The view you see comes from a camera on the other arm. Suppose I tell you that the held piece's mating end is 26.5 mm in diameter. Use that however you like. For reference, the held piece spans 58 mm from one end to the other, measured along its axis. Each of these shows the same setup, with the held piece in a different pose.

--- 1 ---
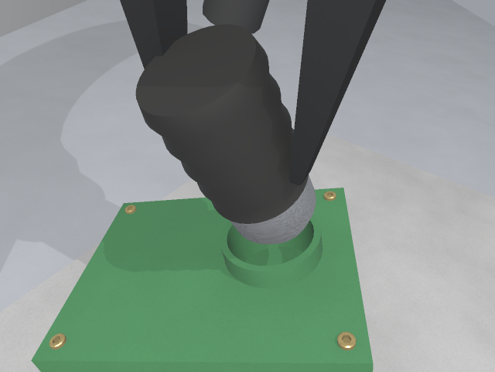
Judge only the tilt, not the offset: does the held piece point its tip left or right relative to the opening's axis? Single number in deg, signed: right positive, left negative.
12
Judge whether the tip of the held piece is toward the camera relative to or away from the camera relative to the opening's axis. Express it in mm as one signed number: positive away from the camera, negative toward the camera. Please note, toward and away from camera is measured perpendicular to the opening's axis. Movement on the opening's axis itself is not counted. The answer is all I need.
1.8
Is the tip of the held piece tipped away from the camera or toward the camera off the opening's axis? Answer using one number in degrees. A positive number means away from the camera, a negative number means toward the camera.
17
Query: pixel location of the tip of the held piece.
(278, 213)
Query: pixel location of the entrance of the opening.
(269, 233)

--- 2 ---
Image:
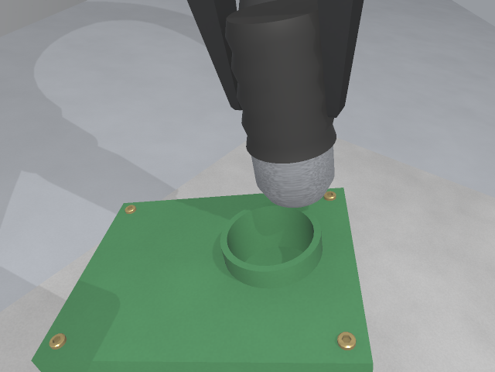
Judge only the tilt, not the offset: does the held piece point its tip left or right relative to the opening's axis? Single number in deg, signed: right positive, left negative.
0
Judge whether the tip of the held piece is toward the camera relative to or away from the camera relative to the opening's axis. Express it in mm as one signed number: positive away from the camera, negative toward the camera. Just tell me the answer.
17.0
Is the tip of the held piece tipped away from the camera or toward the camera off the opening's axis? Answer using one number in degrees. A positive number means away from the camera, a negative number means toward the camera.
0
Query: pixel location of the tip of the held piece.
(296, 188)
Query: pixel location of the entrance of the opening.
(269, 233)

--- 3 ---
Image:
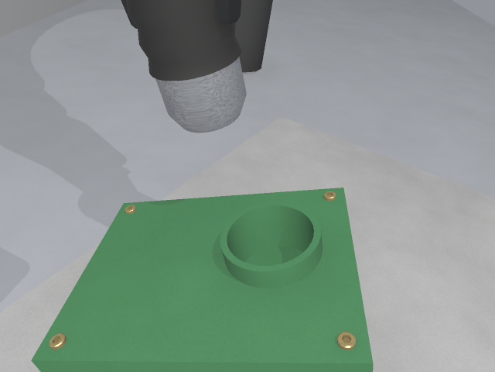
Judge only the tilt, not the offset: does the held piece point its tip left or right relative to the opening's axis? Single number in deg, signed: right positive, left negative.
2
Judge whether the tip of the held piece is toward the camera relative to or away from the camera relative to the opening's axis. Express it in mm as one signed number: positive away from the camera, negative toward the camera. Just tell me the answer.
29.1
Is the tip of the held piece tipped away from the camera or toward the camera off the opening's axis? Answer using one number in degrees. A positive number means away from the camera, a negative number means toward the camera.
5
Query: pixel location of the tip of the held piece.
(210, 115)
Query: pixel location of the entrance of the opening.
(269, 233)

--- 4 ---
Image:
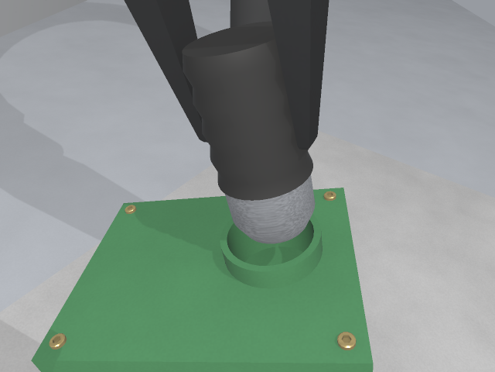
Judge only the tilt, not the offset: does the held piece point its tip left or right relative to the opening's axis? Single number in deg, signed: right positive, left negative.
3
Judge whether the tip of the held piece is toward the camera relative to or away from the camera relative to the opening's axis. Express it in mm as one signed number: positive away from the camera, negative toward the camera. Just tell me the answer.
3.8
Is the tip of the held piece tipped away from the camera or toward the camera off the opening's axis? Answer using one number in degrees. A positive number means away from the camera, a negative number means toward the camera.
-1
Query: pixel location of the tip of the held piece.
(275, 221)
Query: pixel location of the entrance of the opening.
(269, 233)

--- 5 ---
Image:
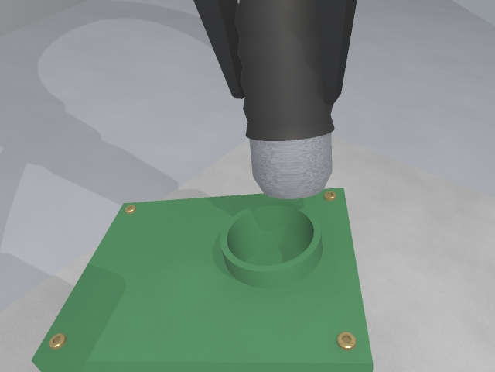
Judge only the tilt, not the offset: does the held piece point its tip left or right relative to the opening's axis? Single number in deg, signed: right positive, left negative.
-4
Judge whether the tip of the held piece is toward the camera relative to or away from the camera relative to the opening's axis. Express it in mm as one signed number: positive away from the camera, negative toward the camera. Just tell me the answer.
15.1
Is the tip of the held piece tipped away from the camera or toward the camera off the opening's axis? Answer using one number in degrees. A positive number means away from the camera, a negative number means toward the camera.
-16
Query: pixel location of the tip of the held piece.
(293, 188)
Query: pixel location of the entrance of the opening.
(269, 233)

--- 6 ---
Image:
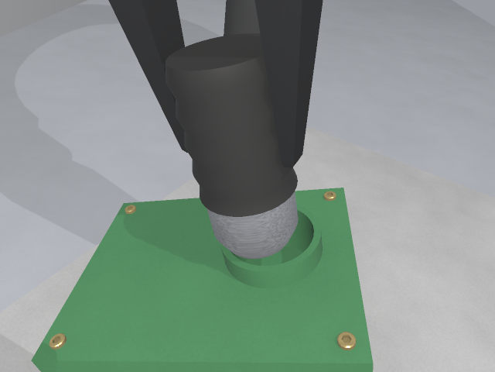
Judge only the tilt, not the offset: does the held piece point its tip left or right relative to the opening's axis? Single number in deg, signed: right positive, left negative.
0
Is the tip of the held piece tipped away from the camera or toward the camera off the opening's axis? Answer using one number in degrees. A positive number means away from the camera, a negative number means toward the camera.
0
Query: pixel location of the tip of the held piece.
(257, 234)
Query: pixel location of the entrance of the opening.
(269, 233)

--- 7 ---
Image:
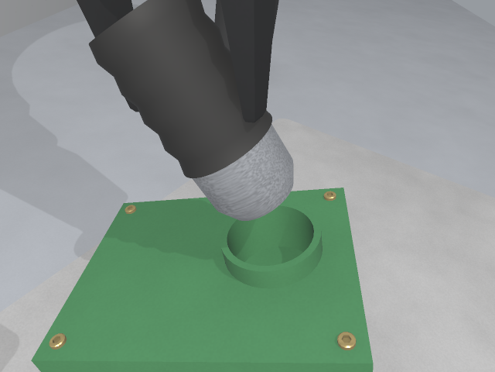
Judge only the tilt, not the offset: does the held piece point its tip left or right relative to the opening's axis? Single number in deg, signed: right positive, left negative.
21
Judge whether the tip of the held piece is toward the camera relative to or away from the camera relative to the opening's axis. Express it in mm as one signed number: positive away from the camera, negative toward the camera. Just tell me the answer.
-0.1
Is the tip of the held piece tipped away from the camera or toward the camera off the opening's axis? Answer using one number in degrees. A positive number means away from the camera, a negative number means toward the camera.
-5
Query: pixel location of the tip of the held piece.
(262, 195)
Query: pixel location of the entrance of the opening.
(269, 233)

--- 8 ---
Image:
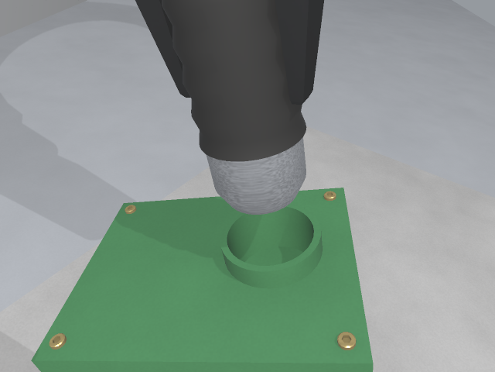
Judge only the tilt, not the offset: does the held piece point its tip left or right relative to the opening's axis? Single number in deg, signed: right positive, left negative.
0
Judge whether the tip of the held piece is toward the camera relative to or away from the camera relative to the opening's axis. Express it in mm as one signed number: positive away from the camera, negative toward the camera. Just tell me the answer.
0.0
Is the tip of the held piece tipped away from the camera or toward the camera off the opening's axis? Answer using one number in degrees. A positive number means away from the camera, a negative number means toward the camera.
0
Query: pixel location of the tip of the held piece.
(262, 191)
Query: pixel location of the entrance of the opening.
(269, 233)
